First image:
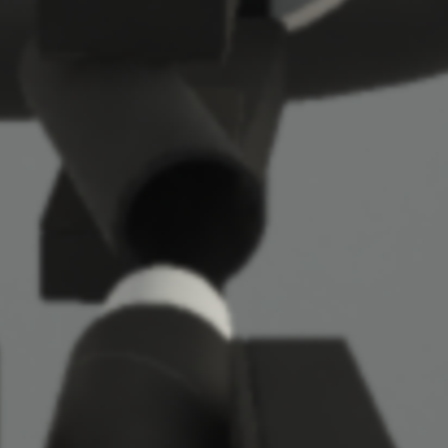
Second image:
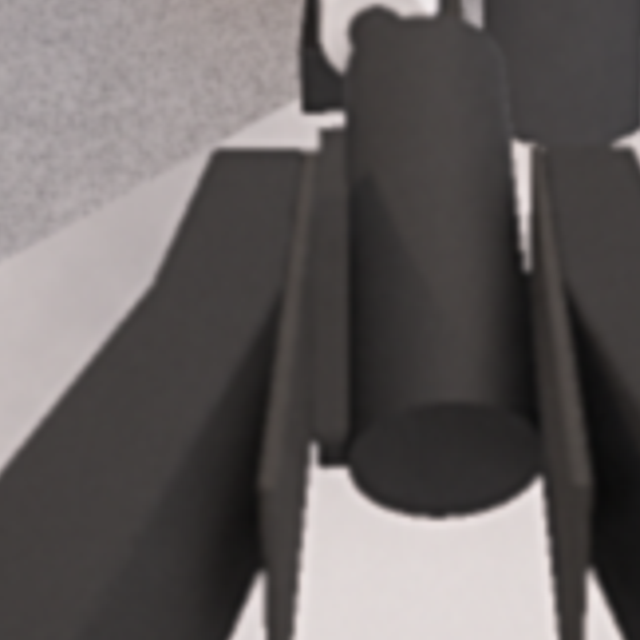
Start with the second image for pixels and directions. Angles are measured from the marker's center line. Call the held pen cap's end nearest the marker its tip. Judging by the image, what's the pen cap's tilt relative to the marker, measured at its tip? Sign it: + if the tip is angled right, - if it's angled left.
-3°

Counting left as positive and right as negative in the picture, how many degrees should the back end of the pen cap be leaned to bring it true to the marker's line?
3°

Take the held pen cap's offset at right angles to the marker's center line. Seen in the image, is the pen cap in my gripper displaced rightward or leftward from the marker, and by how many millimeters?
Rightward, 4.6 mm

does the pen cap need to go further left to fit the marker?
yes

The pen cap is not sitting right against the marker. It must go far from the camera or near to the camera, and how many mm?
Far from the camera, by 1.5 mm.

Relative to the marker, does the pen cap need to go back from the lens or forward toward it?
Back from the lens, 1.5 mm.

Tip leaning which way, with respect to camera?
Toward the camera.
